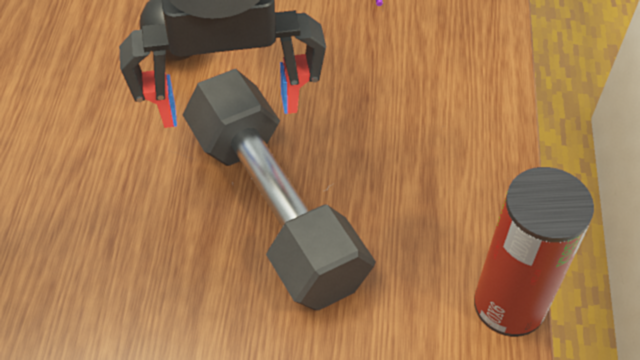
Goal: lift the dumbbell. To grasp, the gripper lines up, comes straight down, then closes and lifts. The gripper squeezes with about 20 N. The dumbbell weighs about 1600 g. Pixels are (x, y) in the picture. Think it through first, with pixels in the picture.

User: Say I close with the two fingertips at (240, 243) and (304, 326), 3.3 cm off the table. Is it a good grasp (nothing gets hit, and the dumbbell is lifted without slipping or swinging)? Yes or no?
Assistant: Way in: clear.
The fingers overlap it by 0.4 cm from their tips.
They only catch its edge, so the first finger pushes it aside.
Answer: No
